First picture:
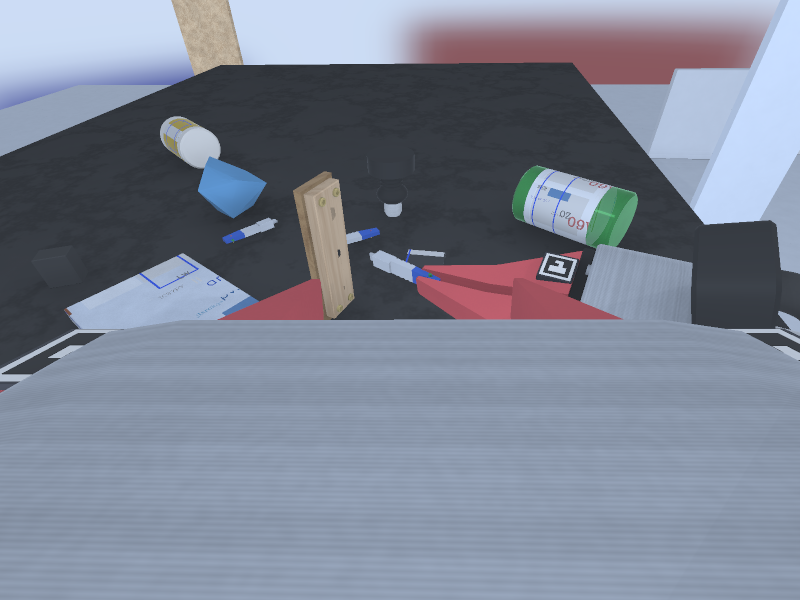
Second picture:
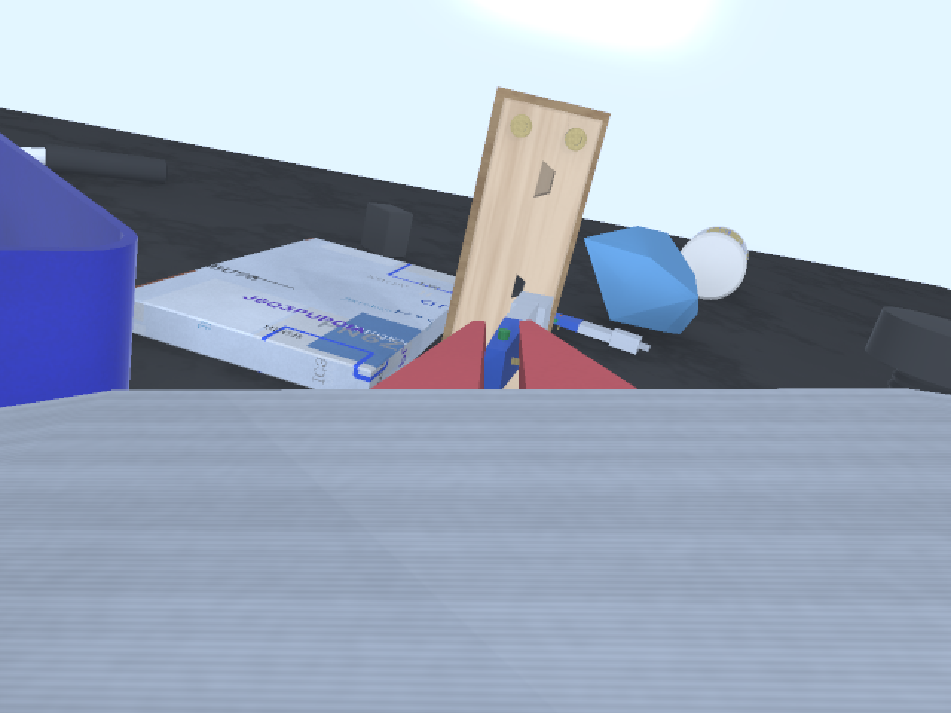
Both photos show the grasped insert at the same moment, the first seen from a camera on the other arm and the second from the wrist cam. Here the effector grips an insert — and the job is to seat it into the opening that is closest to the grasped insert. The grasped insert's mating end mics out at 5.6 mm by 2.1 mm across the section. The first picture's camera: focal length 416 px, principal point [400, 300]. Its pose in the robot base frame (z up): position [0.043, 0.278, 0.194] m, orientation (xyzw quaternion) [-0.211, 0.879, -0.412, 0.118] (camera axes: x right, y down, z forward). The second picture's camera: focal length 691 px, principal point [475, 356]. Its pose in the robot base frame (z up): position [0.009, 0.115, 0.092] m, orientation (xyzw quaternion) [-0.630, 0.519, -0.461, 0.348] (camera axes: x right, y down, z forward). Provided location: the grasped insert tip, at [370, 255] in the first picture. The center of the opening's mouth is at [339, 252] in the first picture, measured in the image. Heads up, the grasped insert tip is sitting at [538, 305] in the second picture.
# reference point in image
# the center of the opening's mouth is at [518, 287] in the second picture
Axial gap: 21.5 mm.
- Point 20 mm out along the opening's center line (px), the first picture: [365, 260]
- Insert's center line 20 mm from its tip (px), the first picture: [395, 266]
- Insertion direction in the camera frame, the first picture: [-0.88, -0.27, 0.38]
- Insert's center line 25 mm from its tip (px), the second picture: [520, 331]
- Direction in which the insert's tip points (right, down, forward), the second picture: [0.23, -0.27, 0.93]
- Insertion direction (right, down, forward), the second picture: [0.04, -0.33, 0.94]
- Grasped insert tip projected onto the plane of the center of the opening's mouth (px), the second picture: [534, 284]
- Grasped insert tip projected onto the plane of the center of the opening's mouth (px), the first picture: [342, 247]
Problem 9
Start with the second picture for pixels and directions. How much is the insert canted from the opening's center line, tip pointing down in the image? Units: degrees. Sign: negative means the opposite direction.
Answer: 3.0
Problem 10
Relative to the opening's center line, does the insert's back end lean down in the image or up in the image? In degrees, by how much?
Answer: 3.0° up
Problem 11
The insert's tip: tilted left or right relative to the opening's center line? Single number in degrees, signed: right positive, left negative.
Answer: 11.2
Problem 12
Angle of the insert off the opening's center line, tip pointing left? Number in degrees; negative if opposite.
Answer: -11.2
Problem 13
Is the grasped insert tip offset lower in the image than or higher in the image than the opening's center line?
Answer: Higher
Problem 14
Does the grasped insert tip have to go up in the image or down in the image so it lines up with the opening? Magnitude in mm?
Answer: 0.9 mm down
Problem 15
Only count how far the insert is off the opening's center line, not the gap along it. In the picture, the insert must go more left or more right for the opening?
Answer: More left
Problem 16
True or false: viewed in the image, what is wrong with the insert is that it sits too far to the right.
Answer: True
